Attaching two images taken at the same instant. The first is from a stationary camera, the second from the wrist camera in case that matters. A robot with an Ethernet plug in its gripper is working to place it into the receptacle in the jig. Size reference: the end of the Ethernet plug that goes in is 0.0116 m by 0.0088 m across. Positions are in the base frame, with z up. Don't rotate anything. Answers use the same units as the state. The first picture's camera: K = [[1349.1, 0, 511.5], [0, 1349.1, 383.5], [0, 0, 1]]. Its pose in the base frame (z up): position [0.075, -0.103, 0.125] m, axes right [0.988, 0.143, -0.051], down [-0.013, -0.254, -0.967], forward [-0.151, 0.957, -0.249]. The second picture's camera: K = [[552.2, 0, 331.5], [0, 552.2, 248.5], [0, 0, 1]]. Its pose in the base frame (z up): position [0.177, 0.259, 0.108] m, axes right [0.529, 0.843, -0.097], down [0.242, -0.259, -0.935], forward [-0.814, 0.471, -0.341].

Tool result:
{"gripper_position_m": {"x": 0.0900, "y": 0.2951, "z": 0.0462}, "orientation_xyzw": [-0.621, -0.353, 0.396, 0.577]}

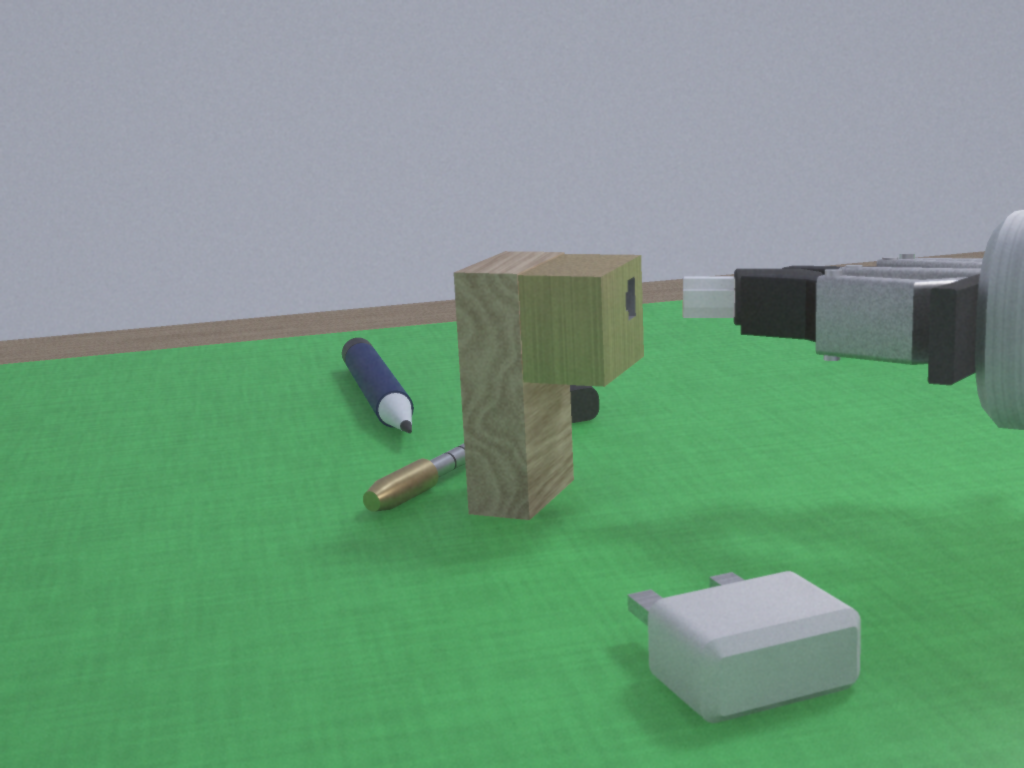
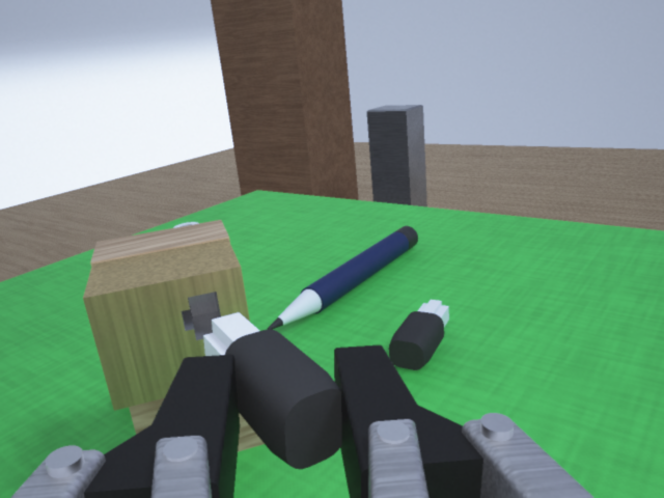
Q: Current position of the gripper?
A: {"x": 0.0900, "y": 0.2951, "z": 0.0462}
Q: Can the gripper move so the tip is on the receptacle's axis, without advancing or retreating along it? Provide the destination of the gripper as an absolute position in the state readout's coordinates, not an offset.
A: {"x": 0.0892, "y": 0.2919, "z": 0.0460}
